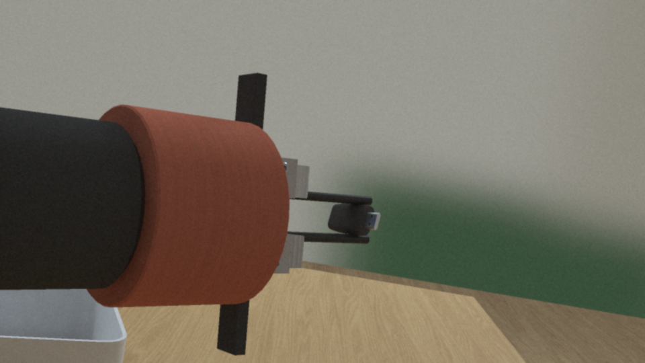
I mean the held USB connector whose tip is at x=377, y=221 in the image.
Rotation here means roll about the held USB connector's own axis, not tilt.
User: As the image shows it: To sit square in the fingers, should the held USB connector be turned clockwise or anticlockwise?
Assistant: anticlockwise
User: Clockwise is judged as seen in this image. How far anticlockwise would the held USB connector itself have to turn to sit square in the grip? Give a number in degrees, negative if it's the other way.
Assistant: 16
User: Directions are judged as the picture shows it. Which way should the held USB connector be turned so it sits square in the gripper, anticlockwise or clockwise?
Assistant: anticlockwise
